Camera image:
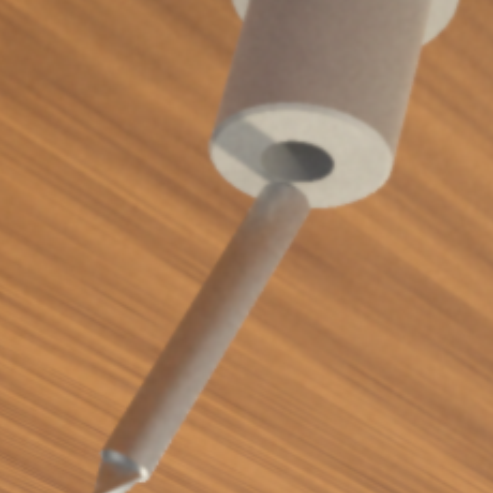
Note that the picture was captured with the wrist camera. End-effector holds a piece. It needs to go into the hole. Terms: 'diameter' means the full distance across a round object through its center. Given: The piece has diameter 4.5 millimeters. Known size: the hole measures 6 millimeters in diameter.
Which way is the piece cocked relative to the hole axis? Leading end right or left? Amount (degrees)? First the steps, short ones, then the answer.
Leading end at (288, 196)
20 mm back along its center line: (172, 385)
If it were straight, that would be at (232, 408)
The difference has a component of 63.3 px left
At about 12.39 px/mm, that's 63.3 / 12.39 = 5.1 mm
Its back end leans asin(5.1 / 20) = 15° that way, so its leading end points right
So: Right, 15 deg
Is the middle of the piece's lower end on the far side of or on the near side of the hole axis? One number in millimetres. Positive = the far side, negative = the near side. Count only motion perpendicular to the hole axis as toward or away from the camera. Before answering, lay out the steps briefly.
Leading end at (288, 196), hole at (296, 162)
Gap along the axis ≈ 1.7 mm
Pushed straight in, it lands at (292, 179)
Its miss has a component of 17.8 px to the far side
Scale that way ≈ 6.7 px/mm
Offset = 17.8 / 6.7 = 2.7 mm
So: 2.7
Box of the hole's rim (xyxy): [260, 140, 334, 182]
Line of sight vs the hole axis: 57 deg
